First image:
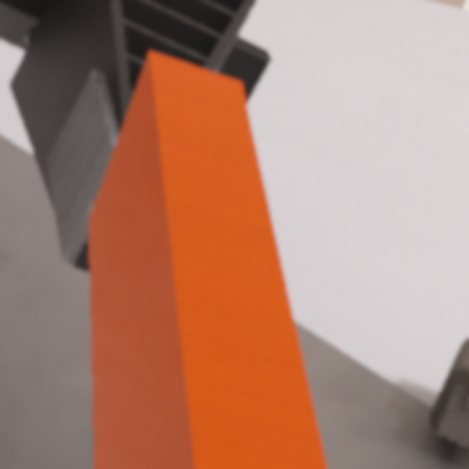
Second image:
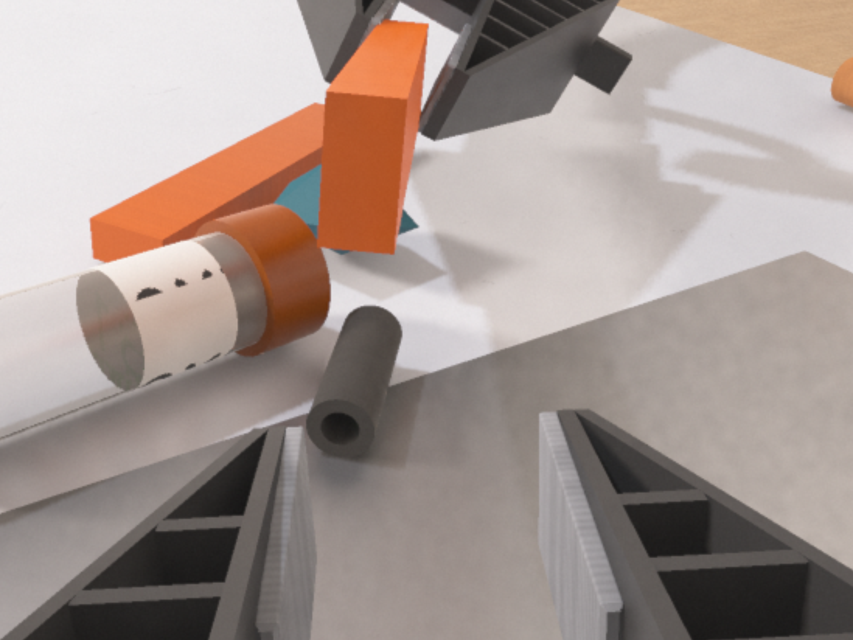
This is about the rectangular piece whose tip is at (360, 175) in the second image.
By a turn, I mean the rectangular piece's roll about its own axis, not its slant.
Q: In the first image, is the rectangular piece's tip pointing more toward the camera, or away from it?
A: Away

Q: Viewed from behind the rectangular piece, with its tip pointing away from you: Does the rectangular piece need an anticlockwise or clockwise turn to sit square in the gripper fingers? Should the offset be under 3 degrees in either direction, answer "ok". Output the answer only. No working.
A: Anticlockwise

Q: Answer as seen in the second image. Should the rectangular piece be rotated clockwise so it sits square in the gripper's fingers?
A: Yes

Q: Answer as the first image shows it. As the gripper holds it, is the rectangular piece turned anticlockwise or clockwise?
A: Clockwise
